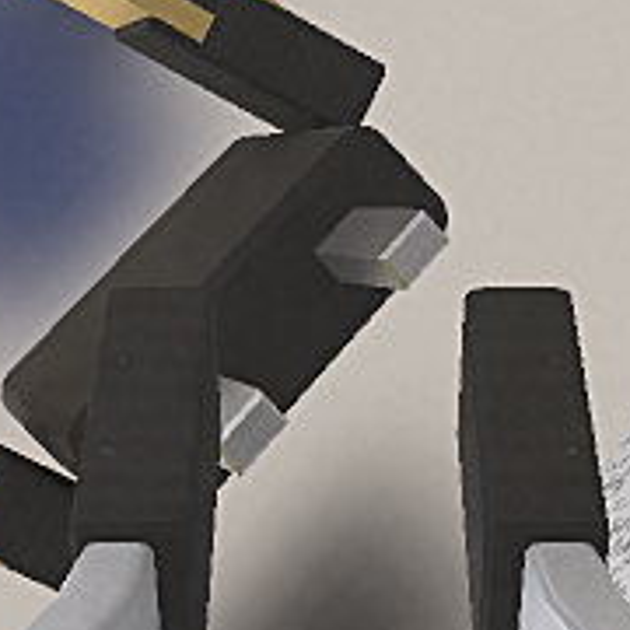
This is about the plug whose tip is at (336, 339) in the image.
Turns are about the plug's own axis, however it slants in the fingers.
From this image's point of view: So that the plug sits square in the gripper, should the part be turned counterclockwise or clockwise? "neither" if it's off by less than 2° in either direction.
counterclockwise
